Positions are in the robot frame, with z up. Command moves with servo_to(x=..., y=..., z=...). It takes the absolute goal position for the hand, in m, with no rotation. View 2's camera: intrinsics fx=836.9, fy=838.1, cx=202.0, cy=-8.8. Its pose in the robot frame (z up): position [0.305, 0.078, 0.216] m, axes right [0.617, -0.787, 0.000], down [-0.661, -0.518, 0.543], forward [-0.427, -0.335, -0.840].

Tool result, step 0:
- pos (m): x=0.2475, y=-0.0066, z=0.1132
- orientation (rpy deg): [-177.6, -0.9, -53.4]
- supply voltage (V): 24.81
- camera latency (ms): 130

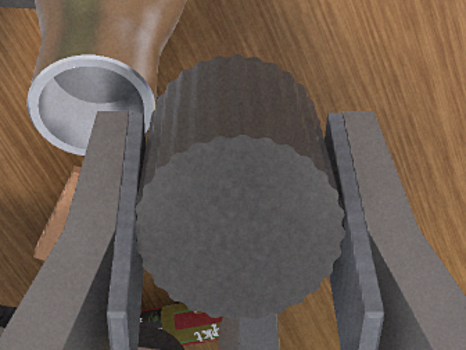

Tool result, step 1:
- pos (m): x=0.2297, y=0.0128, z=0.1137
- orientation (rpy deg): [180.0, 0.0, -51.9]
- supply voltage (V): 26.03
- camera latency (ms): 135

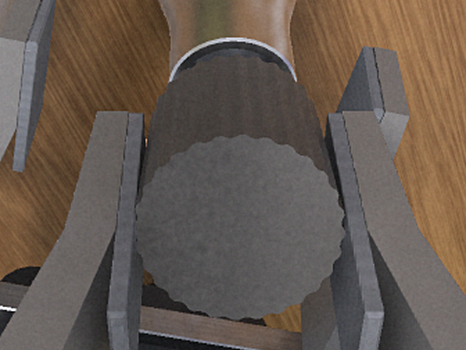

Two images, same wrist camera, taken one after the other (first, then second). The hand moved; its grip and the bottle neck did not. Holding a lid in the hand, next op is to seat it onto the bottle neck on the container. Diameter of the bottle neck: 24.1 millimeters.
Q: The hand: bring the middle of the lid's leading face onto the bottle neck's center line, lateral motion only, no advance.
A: servo_to(x=0.2300, y=0.0130, z=0.1137)
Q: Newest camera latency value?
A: 135 ms
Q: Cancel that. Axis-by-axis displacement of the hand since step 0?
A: x=-0.0178, y=0.0194, z=0.0005
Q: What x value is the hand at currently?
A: 0.2297 m
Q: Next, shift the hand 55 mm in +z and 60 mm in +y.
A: servo_to(x=0.2297, y=0.0728, z=0.1687)
